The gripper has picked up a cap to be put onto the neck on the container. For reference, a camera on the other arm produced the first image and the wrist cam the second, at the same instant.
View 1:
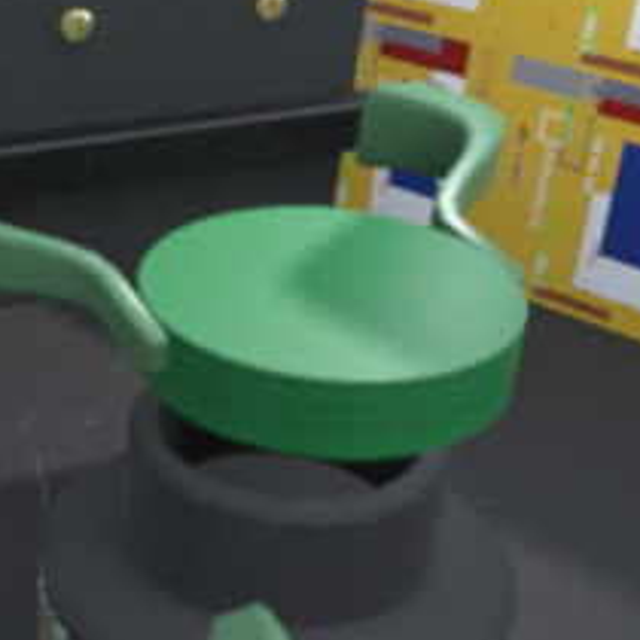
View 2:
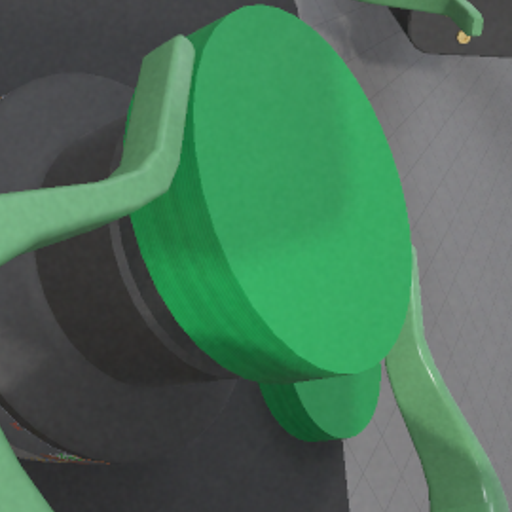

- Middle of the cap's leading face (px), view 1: [319, 357]
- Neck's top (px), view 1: [288, 424]
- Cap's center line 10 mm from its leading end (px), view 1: [327, 295]
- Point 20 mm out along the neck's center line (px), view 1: [302, 301]
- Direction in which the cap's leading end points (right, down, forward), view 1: [0.01, 0.85, 0.52]
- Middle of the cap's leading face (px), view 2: [257, 204]
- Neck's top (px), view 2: [223, 230]
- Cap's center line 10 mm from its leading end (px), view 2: [314, 185]
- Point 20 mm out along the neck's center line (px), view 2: [330, 196]
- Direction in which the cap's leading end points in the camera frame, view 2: [-0.82, 0.30, 0.49]
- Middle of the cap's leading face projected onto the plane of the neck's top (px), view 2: [206, 221]
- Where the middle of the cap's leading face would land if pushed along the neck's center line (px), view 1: [312, 417]
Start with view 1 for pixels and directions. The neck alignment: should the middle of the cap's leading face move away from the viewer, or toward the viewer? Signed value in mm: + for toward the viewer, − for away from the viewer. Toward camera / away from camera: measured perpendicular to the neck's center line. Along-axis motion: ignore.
+3
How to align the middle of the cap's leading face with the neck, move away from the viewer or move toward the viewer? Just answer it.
Toward
